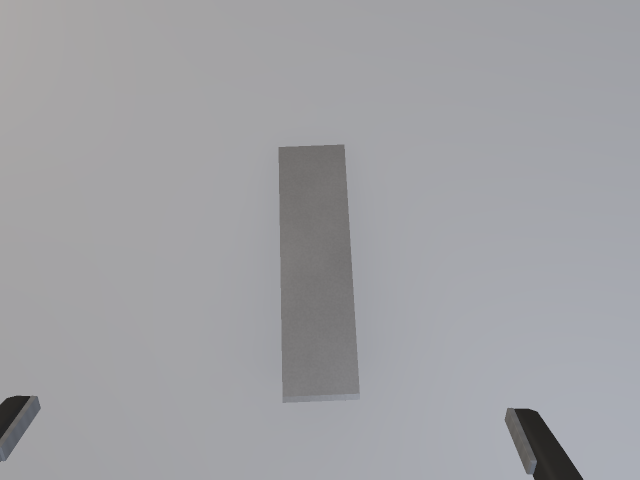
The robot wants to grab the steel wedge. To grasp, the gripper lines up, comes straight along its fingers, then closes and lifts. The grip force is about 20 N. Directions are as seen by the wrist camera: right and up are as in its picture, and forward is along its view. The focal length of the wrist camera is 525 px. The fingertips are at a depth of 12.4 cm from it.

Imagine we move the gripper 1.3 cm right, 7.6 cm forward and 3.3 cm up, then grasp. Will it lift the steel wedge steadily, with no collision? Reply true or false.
true

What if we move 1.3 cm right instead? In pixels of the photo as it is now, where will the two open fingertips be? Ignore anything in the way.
[96, 401] and [561, 413]
